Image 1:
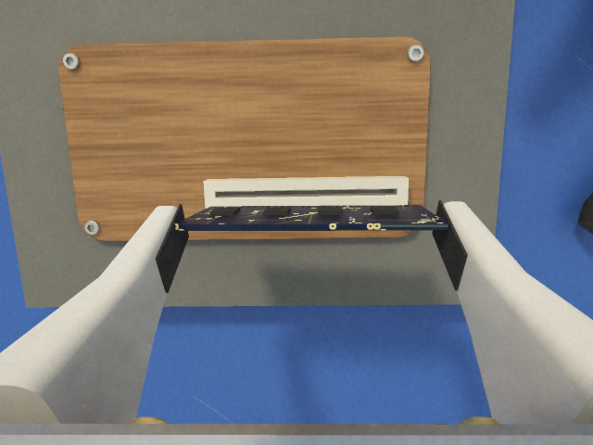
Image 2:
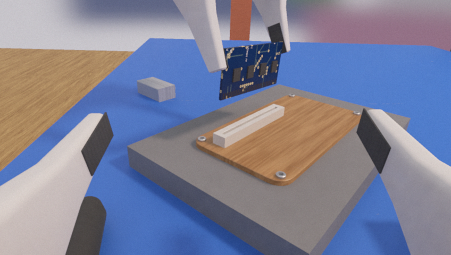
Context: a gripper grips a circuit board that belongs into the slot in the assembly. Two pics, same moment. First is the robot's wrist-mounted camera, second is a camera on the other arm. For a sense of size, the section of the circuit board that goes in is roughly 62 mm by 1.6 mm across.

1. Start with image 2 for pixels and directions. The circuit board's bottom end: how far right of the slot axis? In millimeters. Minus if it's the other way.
-2.7
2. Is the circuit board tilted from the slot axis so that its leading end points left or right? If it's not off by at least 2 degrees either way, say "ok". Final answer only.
Left
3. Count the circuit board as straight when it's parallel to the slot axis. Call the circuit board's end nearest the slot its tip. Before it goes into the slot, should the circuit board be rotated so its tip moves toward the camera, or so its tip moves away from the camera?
It should be rotated so its tip moves away from the camera.
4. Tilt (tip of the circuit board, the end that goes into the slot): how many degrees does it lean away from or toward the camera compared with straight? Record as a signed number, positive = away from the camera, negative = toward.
-1.6°
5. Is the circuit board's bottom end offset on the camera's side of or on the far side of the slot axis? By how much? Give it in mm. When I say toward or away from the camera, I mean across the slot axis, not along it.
1.1 mm to the camera's side
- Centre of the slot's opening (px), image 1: (305, 193)
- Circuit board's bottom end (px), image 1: (313, 208)
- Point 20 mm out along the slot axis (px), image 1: (305, 202)
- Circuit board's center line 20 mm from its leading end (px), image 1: (310, 219)
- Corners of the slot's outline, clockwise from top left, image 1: (216, 191), (395, 189), (395, 195), (217, 197)
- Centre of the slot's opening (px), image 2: (252, 118)
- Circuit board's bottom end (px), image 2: (250, 91)
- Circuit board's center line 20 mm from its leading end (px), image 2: (254, 60)
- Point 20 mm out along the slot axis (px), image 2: (254, 91)
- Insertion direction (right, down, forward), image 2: [-0.03, 0.90, 0.44]
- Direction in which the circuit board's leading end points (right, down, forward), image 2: [-0.09, 0.91, 0.41]
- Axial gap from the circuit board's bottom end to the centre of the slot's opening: 20.3 mm
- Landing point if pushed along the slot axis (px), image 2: (248, 119)
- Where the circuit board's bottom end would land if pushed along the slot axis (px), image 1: (312, 198)
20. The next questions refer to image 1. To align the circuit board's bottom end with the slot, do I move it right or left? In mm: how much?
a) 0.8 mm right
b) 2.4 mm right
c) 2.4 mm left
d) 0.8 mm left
c
